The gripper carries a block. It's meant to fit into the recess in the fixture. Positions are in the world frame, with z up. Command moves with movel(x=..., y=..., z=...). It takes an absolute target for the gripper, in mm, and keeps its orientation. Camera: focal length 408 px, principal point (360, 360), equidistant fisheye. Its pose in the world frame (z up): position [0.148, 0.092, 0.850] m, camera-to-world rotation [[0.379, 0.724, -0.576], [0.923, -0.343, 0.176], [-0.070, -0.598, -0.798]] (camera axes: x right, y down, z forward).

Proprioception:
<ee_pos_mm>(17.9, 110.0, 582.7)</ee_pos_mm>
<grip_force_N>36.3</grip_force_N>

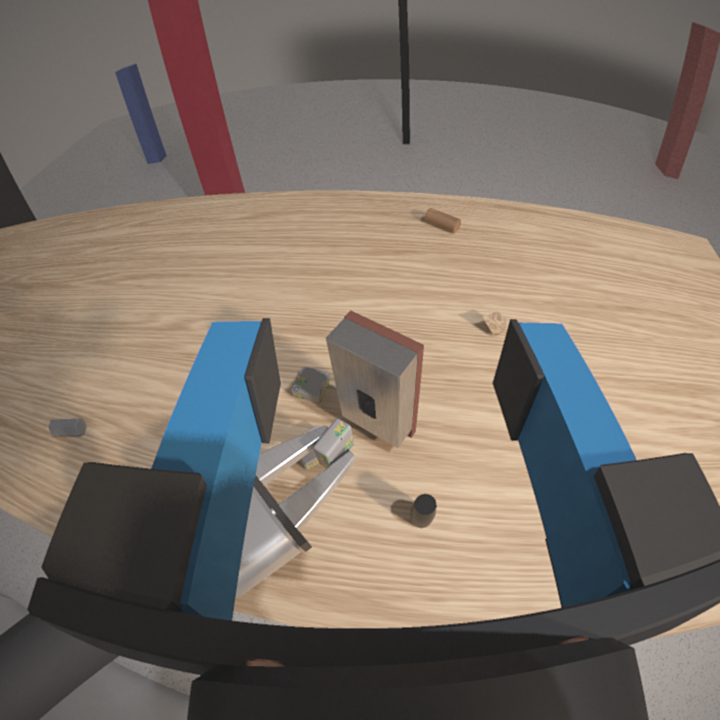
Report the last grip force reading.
36.3 N
